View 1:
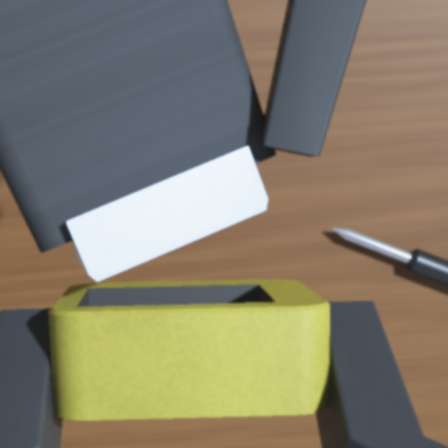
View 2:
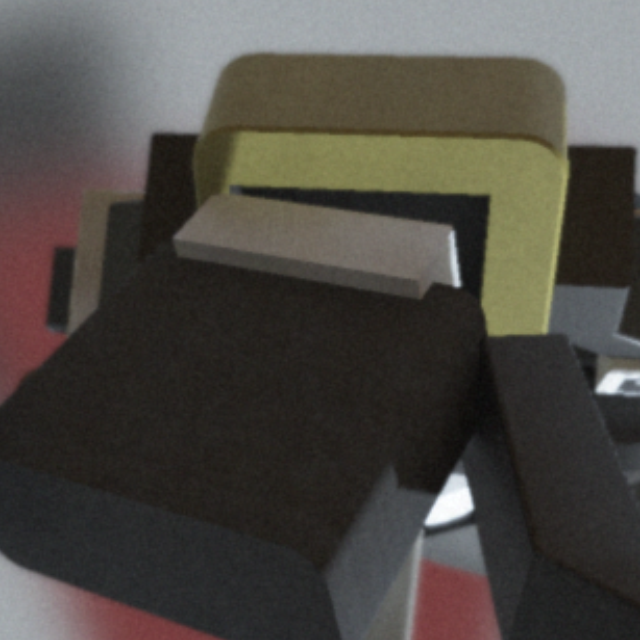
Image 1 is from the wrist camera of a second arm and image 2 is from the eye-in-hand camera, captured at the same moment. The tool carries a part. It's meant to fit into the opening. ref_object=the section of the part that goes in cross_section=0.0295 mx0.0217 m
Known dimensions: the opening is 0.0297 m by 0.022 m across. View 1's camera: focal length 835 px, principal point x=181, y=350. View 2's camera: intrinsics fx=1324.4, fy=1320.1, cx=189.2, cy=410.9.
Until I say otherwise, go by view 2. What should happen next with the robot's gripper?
Tilt the part's back end 21° to the right and 4° toward the viewer, pivoting on its leading end. Turn it 9° clockwise, as seen from its back end. Move the part 0.0008 m to the right and 0.0037 m away from the viewer. Then slide it straight in.
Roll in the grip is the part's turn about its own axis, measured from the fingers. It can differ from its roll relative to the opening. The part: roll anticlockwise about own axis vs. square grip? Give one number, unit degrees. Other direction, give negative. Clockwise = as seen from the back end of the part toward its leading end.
14
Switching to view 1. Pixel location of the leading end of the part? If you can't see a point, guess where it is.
x=171, y=243
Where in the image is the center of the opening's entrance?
x=175, y=294
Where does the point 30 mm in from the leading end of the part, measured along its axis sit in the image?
x=99, y=64
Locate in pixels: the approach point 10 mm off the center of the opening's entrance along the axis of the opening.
x=173, y=232
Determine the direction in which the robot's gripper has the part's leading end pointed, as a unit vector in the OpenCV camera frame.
[0.37, 0.90, 0.21]
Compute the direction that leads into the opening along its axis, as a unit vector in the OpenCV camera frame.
[0.02, 0.98, 0.20]
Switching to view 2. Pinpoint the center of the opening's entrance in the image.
x=357, y=264
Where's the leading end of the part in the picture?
x=347, y=283
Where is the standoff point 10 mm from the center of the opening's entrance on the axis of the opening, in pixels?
x=348, y=319
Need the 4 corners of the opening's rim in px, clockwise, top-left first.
x=228, y=184, x=491, y=194, x=478, y=339, x=240, y=325
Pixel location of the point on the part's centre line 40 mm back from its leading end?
x=159, y=530
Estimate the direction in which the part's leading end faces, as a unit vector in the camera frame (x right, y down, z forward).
[0.52, -0.65, 0.55]
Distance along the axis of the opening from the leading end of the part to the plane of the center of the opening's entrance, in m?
0.0080 m
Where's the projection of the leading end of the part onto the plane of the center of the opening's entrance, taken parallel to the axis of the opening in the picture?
x=354, y=239
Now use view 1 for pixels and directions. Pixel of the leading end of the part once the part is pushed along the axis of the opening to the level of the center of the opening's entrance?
x=172, y=291
